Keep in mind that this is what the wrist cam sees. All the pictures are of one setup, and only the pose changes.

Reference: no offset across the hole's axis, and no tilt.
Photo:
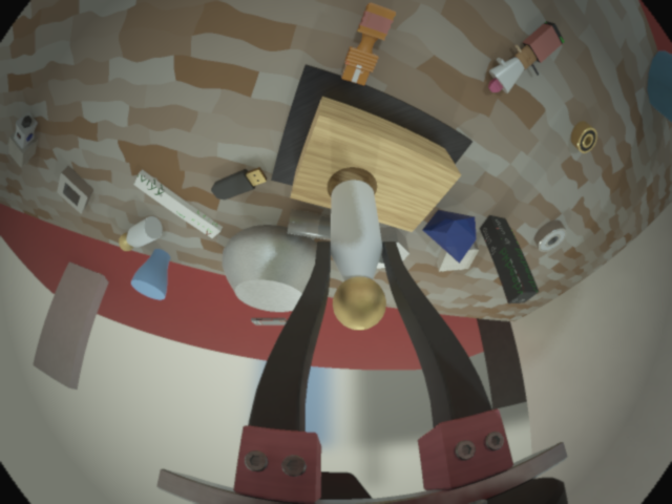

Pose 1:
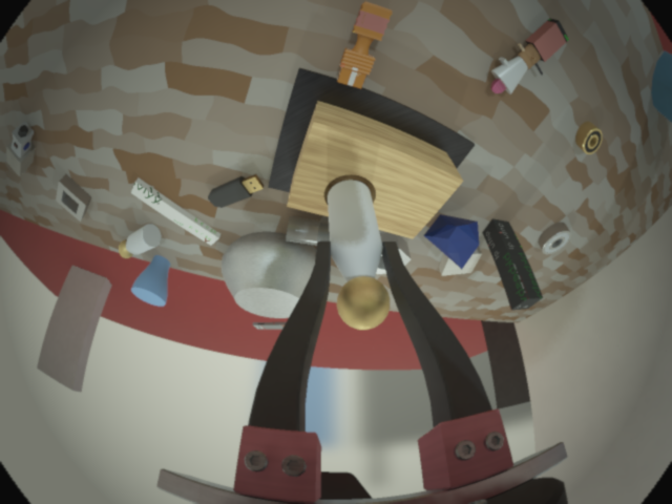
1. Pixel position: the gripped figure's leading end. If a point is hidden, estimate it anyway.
(349, 196)

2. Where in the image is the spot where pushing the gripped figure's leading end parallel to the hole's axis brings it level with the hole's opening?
(348, 195)

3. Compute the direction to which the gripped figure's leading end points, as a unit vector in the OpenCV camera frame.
[-0.06, -0.80, 0.60]

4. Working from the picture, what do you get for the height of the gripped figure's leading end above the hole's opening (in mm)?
1.3 mm

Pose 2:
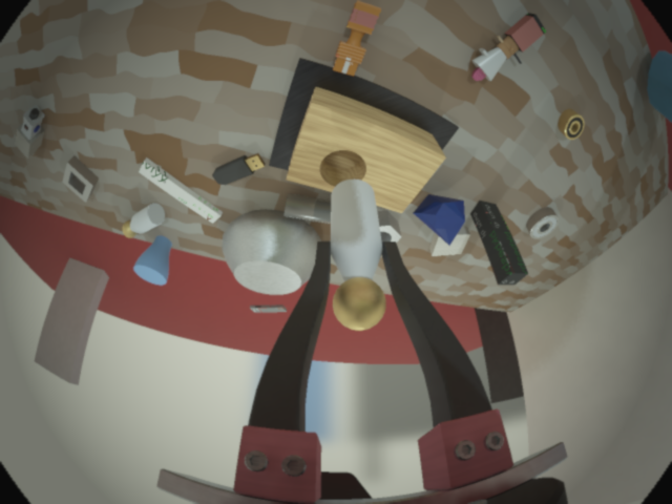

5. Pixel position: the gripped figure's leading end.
(352, 195)

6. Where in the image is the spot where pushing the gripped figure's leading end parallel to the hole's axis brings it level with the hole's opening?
(350, 170)

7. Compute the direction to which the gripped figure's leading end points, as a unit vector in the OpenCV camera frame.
[0.00, -0.81, 0.58]

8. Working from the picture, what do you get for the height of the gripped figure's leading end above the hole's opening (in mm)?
25.8 mm

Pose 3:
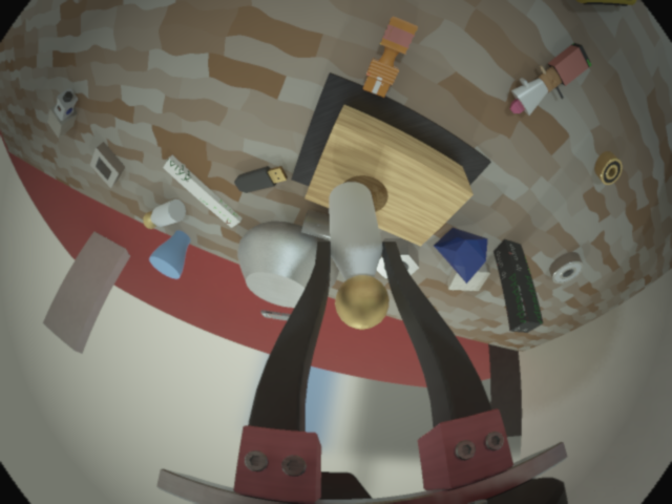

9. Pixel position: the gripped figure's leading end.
(350, 198)

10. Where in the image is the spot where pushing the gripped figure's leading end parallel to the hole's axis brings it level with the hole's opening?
(352, 188)

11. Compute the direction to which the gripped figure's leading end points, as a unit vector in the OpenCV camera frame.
[-0.04, -0.78, 0.63]

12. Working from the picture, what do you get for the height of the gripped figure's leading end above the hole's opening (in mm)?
10.0 mm

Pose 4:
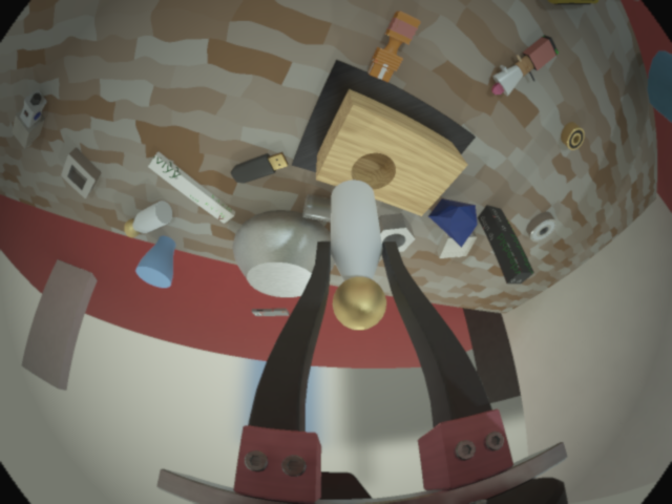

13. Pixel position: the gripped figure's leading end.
(352, 196)

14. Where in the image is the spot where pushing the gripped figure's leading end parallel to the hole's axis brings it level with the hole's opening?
(349, 170)

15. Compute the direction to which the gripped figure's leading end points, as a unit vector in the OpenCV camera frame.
[0.00, -0.80, 0.60]

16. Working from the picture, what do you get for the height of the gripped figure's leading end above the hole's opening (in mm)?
27.4 mm
